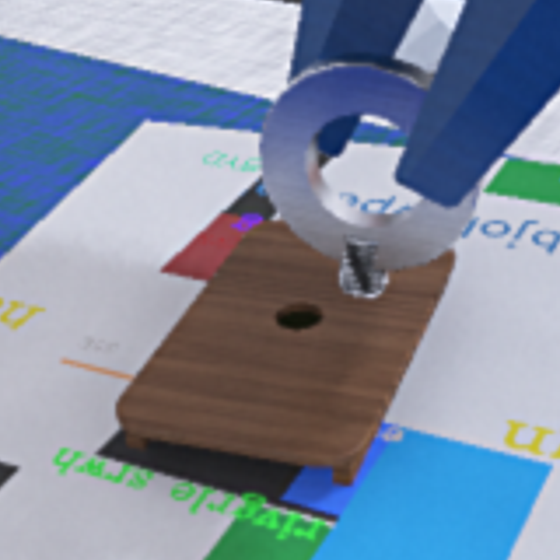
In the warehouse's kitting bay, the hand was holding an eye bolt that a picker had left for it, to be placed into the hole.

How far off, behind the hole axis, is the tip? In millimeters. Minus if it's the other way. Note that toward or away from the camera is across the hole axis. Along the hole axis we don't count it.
-6
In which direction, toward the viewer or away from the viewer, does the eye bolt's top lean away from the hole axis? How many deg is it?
toward, 1°
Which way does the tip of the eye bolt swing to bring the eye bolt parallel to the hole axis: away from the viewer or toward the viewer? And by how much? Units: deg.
toward, 1°
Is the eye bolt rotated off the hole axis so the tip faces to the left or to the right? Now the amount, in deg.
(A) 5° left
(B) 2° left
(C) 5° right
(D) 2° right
A
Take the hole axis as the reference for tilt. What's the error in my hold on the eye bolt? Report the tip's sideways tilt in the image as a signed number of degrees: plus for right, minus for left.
-5°
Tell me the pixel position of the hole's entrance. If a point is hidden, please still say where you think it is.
x=299, y=316
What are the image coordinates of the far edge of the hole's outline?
x=298, y=303
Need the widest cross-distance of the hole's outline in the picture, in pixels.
48 px
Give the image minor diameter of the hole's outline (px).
27 px
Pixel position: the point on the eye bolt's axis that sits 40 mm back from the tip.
x=376, y=63
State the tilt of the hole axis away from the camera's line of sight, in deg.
56°
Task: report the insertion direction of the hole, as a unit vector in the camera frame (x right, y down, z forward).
[0.04, 0.84, 0.54]
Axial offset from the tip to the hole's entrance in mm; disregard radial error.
9 mm
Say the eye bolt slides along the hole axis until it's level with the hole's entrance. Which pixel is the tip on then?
x=364, y=330
